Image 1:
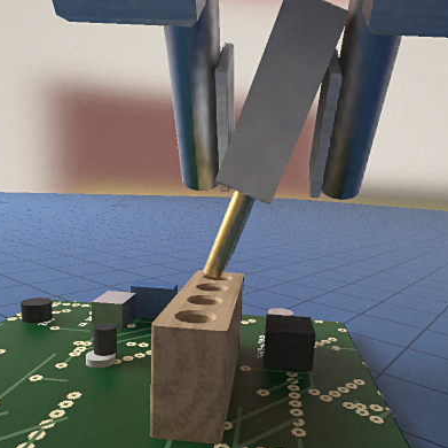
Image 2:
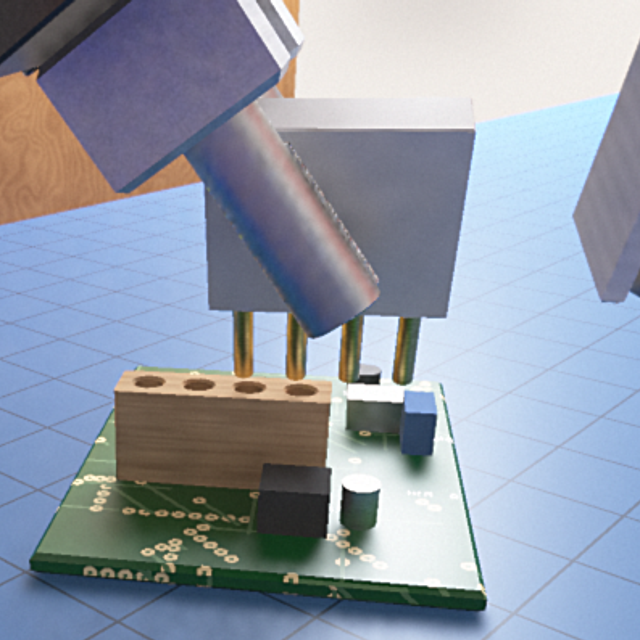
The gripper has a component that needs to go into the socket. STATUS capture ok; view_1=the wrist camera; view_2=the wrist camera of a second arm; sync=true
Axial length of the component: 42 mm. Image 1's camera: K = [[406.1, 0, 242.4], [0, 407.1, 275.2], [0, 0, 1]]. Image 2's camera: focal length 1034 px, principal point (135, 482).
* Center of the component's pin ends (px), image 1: (220, 261)
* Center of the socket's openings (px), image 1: (208, 293)
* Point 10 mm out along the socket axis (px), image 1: (211, 231)
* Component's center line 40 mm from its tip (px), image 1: (303, 52)
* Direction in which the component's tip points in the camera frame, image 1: [-0.38, 0.90, 0.23]
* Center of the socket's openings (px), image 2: (223, 385)
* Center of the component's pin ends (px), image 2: (321, 375)
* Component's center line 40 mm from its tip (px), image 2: (336, 129)
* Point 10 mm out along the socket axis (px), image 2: (225, 324)
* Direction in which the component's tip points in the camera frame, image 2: [0.08, 0.71, 0.70]
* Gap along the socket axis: 2.6 mm
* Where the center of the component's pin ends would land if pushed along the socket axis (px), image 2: (320, 391)
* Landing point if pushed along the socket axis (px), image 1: (219, 273)
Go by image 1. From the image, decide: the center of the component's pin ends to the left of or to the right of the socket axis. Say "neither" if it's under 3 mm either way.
neither
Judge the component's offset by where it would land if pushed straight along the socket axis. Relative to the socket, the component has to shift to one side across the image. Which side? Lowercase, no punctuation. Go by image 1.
left
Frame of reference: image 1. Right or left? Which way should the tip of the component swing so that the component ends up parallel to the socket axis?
Right
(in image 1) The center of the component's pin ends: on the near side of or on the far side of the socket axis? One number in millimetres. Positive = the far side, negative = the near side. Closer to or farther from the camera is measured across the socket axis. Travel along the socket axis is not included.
15.0
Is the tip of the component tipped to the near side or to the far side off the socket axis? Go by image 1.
Far side
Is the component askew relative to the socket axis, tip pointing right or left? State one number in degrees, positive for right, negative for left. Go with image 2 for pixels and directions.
1
